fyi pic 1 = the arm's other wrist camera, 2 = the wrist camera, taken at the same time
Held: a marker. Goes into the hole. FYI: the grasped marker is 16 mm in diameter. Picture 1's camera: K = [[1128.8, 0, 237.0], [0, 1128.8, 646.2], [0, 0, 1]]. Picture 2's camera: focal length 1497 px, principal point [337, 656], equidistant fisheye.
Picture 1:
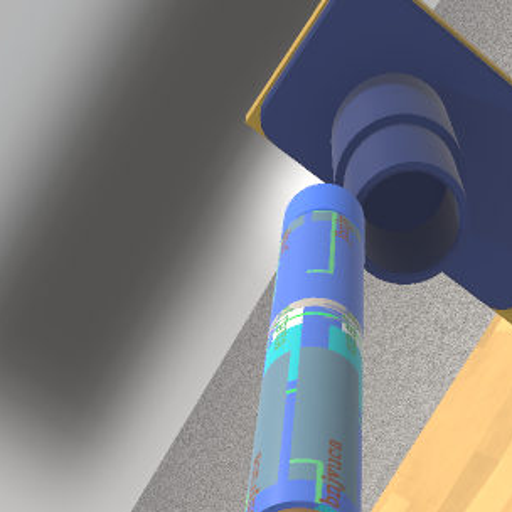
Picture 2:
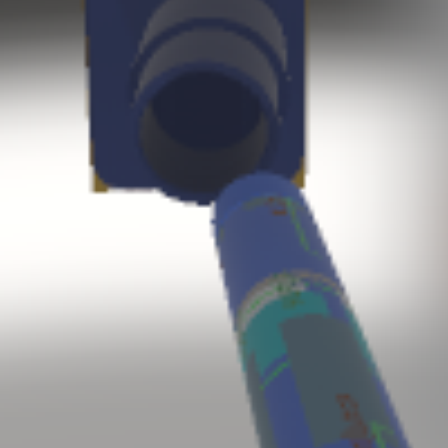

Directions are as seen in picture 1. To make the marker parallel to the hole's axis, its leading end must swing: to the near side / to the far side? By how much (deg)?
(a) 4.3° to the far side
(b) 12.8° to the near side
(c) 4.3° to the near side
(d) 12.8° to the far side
a

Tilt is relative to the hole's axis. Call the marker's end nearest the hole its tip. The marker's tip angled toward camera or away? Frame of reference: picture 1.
toward

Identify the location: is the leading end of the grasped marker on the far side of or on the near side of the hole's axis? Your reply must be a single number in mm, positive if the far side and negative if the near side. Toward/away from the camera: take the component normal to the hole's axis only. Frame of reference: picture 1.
-4.0

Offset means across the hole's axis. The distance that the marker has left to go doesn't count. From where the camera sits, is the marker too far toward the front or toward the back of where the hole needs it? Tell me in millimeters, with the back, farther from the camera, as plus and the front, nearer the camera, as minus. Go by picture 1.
-4.0 mm

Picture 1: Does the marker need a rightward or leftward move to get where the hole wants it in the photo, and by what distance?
Rightward, 16.3 mm

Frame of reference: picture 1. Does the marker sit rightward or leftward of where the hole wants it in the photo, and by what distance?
Leftward, 16.3 mm

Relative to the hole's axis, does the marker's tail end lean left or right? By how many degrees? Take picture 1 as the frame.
left, 3.3°
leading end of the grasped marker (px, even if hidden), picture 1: [324, 221]
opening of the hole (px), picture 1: [408, 225]
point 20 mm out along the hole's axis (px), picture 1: [416, 262]
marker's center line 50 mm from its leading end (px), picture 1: [314, 349]
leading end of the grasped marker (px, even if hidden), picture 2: [260, 218]
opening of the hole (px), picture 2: [203, 134]
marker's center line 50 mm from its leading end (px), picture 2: [297, 333]
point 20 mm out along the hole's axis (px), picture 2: [198, 170]
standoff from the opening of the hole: 0.8 mm
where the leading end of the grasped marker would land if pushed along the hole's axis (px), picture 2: [260, 216]
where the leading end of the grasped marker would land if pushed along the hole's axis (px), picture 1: [323, 220]
